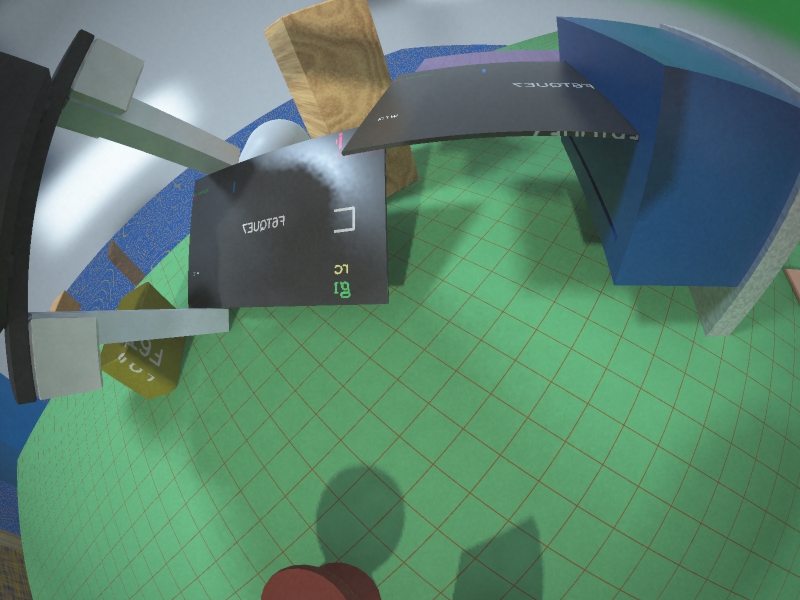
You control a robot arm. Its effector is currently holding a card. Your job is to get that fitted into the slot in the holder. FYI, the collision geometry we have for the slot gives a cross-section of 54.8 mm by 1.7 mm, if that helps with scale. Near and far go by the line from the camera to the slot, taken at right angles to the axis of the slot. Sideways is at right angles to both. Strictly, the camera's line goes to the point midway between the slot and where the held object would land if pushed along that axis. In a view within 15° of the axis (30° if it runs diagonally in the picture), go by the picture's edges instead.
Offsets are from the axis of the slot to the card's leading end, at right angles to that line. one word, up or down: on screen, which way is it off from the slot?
down
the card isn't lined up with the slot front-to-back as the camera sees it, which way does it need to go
back, away from the camera
